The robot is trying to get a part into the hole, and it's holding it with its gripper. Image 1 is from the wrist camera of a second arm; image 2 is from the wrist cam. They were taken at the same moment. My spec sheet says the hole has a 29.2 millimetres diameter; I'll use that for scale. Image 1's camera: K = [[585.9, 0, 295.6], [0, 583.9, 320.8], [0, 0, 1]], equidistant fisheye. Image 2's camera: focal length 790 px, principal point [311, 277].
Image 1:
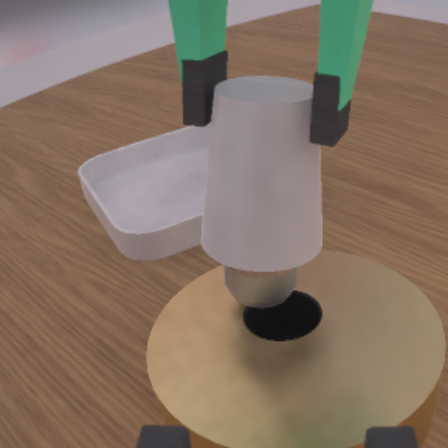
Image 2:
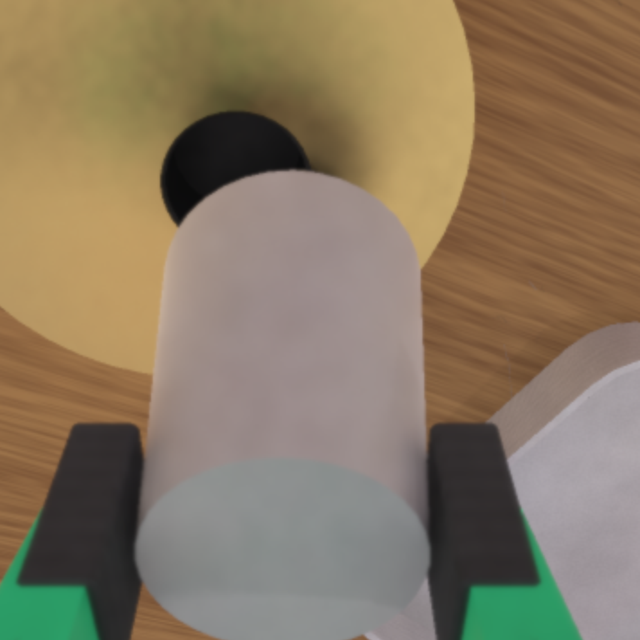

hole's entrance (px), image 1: [282, 314]
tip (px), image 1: [260, 290]
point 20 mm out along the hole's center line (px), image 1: [279, 273]
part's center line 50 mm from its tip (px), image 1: [263, 176]
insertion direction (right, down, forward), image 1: [0.05, 0.75, 0.66]
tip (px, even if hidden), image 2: [294, 223]
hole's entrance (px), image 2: [237, 185]
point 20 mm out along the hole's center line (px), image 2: [237, 225]
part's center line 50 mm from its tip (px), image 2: [289, 382]
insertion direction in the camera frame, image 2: [-0.08, -0.47, 0.88]
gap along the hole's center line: 4.3 mm
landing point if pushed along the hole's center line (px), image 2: [293, 214]
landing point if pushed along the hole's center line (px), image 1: [261, 298]
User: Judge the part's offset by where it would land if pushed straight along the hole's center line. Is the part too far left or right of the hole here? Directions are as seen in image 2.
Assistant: right
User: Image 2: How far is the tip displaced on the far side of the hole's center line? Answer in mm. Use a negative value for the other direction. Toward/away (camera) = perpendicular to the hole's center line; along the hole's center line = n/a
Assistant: 7.5
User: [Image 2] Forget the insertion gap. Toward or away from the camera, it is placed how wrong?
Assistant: Too far away from the camera
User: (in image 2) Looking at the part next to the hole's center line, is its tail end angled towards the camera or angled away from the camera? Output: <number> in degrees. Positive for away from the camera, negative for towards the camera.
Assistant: 4.5
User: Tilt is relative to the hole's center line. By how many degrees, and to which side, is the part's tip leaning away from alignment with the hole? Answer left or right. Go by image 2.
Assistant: 5.0 degrees, right
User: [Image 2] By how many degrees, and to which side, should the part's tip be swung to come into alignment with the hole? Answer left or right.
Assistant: 5.0 degrees, left
